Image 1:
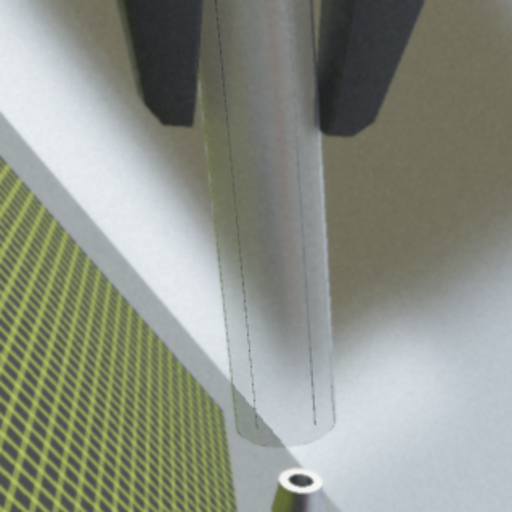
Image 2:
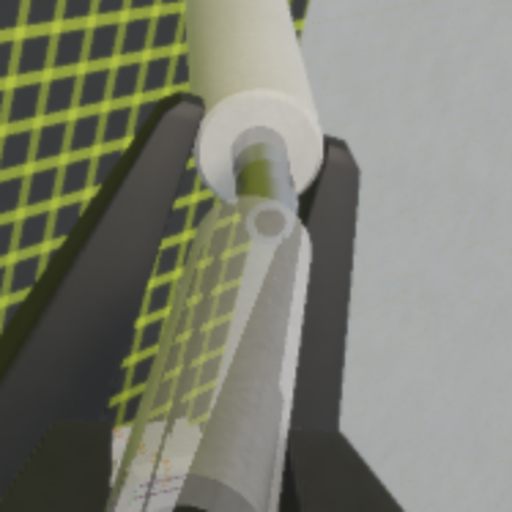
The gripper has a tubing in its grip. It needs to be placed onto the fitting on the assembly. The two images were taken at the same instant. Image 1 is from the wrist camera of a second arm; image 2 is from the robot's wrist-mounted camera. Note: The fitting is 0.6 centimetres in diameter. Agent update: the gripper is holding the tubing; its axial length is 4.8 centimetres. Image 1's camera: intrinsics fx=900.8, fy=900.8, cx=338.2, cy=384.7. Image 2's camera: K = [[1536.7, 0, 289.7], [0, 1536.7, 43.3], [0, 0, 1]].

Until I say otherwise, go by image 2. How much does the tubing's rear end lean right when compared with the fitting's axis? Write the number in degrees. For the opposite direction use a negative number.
-8
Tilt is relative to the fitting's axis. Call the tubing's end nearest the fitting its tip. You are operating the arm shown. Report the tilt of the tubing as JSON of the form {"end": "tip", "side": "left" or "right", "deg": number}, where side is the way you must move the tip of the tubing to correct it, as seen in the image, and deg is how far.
{"end": "tip", "side": "left", "deg": 8}
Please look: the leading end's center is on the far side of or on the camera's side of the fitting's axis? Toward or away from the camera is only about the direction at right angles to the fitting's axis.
camera's side
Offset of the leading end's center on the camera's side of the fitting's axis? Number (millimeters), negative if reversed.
+1.0
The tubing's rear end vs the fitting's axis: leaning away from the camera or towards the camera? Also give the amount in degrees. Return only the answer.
towards, 5 degrees
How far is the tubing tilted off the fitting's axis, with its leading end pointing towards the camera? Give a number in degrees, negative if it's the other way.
-5
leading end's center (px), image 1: x=286, y=424
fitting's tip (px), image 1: x=300, y=480
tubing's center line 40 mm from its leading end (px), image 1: x=253, y=24
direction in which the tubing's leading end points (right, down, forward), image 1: [0.05, 0.91, 0.42]
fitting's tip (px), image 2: x=270, y=223
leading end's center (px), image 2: x=252, y=249
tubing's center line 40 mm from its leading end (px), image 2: x=198, y=484
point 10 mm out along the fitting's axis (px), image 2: x=278, y=272
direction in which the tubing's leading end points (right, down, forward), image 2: [0.06, -0.26, 0.96]
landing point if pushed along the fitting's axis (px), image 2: x=247, y=216
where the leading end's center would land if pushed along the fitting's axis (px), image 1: x=280, y=479
